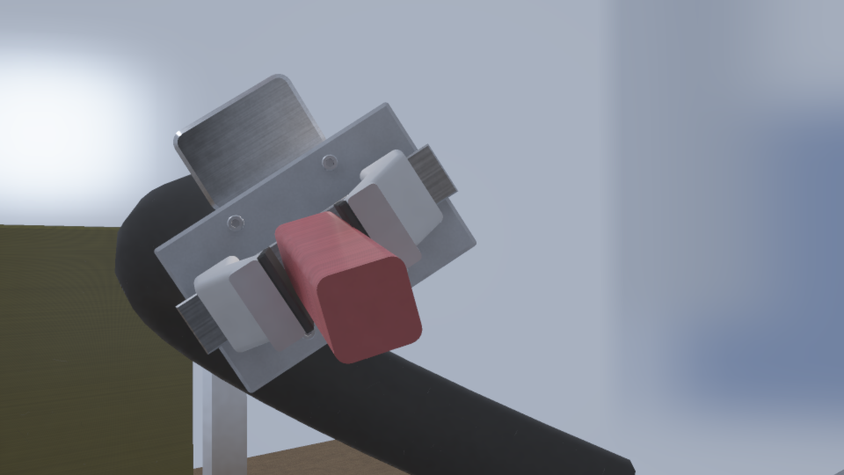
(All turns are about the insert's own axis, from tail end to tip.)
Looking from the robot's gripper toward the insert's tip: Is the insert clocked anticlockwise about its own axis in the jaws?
yes
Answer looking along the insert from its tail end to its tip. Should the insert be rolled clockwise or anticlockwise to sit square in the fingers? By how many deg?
clockwise, 17 deg
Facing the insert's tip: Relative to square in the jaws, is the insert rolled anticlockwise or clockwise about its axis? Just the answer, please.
clockwise
